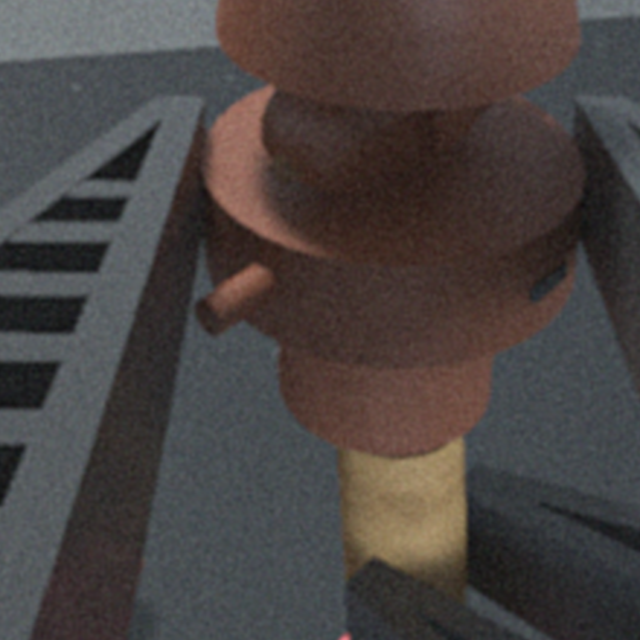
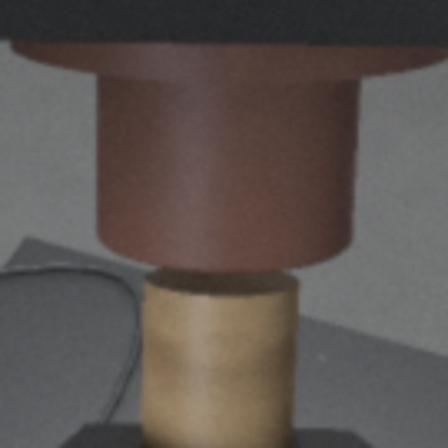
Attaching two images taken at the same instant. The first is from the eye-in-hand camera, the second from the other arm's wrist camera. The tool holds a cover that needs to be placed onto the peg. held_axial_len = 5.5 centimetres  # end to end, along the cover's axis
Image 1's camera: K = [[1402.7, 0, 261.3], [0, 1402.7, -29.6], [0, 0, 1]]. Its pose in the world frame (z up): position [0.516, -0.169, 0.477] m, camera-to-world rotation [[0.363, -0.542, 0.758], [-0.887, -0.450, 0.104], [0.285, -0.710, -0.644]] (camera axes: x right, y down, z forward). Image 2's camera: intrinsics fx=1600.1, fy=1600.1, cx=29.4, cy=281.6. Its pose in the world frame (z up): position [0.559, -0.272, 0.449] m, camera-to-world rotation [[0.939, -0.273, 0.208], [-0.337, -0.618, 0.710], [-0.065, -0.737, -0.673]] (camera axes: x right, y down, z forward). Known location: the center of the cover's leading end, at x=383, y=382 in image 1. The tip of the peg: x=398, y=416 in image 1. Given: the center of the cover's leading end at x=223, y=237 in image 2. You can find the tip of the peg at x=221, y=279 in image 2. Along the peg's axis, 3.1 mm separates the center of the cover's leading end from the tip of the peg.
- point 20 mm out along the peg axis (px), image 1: x=390, y=237
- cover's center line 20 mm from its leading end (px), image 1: x=389, y=207
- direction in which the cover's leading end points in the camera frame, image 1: [0.01, 0.92, 0.40]
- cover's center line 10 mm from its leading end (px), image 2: x=226, y=114
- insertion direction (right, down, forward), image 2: [0.00, 0.98, 0.22]
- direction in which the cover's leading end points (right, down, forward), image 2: [0.01, 0.95, 0.30]
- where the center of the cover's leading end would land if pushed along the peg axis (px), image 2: x=221, y=274
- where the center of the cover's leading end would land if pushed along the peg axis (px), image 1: x=384, y=409

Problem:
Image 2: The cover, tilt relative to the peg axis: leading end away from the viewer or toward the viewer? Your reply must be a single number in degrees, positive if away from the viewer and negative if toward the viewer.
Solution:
+5

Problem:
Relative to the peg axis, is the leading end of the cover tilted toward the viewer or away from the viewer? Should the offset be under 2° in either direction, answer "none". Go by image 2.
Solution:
away

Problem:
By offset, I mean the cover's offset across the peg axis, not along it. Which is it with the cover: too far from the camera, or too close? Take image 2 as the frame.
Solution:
Too far from the camera, 1.8 mm.

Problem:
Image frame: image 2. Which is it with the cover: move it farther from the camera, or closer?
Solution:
Move it closer to the camera, 1.8 mm.
